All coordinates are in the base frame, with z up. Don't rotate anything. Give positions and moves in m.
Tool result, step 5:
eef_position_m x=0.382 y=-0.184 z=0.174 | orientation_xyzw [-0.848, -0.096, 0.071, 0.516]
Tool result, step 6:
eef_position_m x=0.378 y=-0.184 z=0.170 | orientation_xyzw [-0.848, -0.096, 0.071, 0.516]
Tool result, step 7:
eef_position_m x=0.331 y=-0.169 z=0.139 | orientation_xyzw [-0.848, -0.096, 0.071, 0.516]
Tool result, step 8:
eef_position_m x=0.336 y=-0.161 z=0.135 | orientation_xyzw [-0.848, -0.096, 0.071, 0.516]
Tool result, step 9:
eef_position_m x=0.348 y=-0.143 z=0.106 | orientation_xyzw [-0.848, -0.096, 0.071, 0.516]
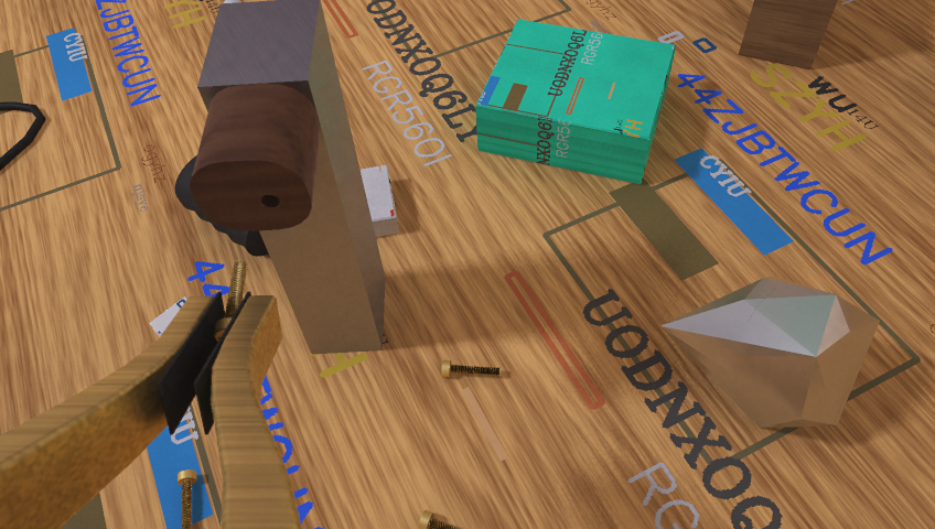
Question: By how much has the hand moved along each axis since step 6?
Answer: x=-0.030 y=0.041 z=-0.064
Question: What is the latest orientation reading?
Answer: [-0.848, -0.096, 0.071, 0.516]
